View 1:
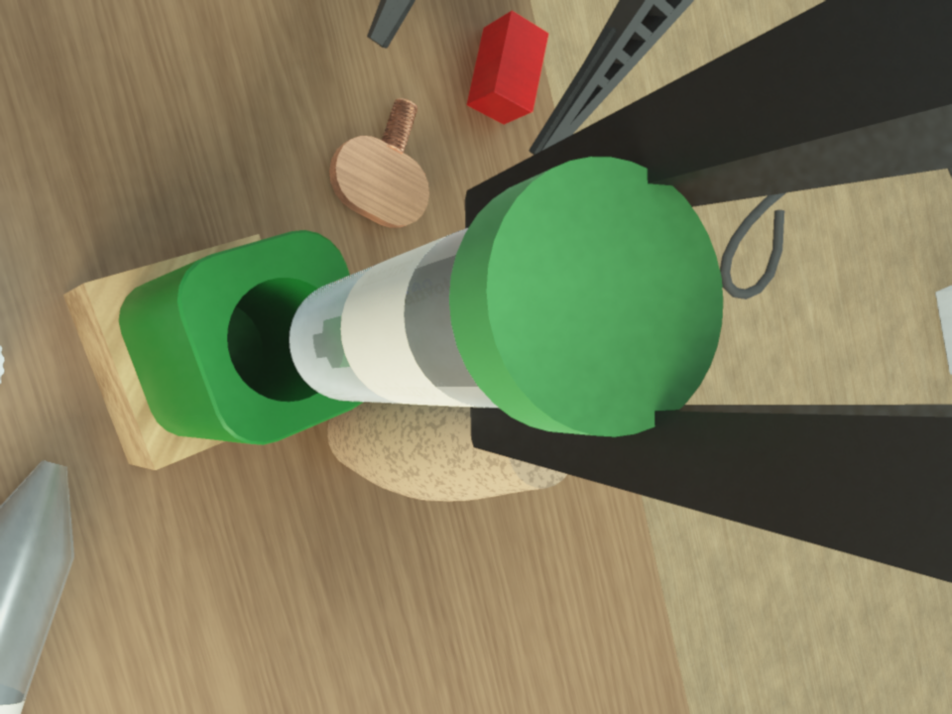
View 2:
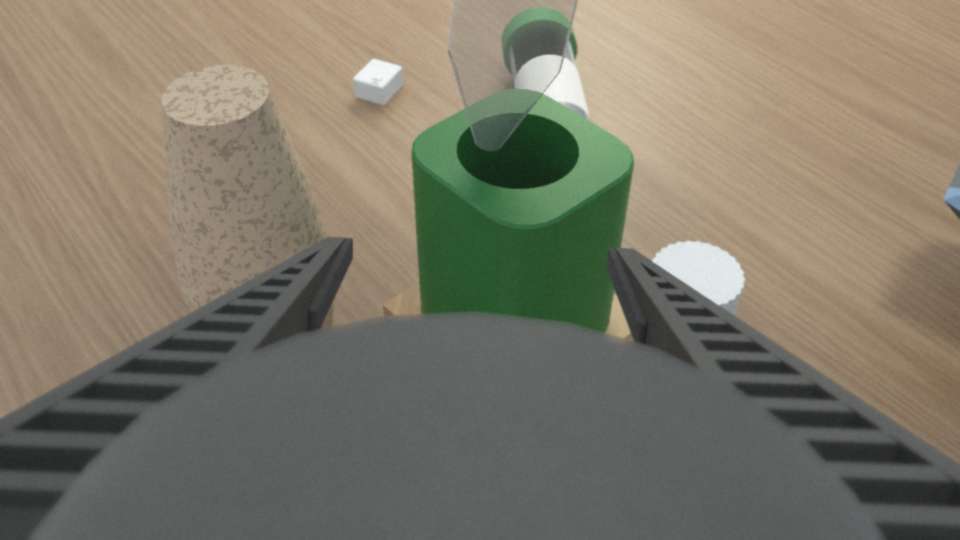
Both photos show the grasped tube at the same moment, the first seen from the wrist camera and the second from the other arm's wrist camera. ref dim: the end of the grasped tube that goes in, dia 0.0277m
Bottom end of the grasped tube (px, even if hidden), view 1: (321, 345)
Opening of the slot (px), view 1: (288, 339)
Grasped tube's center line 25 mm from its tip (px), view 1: (349, 340)
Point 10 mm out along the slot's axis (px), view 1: (304, 337)
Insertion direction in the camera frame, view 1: [-0.57, 0.04, 0.82]
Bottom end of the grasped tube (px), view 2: (488, 143)
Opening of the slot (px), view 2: (517, 149)
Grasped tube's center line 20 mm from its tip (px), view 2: (501, 73)
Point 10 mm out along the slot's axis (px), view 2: (519, 117)
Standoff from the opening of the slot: 3 mm
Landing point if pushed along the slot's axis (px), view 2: (488, 152)
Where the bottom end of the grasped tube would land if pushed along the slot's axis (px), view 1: (316, 346)

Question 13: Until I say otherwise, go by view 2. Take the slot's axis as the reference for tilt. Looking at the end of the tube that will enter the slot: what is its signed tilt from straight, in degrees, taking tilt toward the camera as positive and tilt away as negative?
5°

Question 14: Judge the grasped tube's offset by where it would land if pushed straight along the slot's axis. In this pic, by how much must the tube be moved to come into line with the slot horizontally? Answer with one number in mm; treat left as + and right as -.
-8 mm

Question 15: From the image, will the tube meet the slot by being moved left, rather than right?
No

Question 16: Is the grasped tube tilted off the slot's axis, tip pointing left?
Yes

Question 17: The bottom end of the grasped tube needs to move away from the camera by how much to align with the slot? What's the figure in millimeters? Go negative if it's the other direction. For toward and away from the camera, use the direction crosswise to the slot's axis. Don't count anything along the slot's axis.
+2
